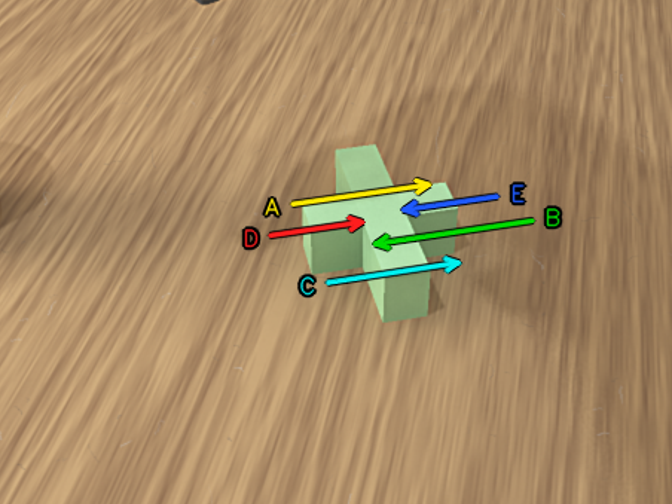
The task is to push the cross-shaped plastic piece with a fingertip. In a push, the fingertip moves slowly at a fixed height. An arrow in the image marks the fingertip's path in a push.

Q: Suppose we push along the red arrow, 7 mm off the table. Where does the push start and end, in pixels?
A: From [270, 235] to [361, 222]

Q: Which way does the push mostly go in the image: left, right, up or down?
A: right

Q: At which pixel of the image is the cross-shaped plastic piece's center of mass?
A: [378, 228]

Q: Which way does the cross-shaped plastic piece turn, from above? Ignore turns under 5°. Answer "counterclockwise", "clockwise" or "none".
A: clockwise
